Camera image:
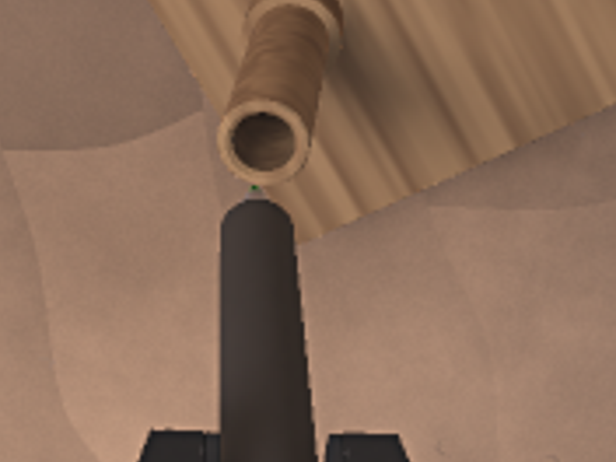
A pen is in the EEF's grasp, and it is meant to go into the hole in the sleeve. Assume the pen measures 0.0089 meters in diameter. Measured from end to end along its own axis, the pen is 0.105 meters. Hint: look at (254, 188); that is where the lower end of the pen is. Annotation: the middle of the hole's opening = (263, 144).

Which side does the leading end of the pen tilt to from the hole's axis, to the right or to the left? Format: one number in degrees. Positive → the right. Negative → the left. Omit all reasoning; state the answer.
-7
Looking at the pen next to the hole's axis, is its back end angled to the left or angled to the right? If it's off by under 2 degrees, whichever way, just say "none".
right
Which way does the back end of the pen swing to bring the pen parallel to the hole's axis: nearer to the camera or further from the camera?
further
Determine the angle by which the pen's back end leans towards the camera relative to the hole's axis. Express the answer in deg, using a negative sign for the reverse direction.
+2
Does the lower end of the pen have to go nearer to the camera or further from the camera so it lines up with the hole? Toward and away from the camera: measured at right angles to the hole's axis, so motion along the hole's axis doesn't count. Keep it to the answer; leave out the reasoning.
further
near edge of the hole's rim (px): (270, 115)
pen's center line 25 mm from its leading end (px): (259, 286)
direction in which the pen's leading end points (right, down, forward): [0.02, -0.41, 0.91]
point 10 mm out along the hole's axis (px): (255, 173)
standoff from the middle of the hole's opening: 23.8 mm
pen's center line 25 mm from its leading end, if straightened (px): (229, 286)
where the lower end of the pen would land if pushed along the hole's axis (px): (273, 117)
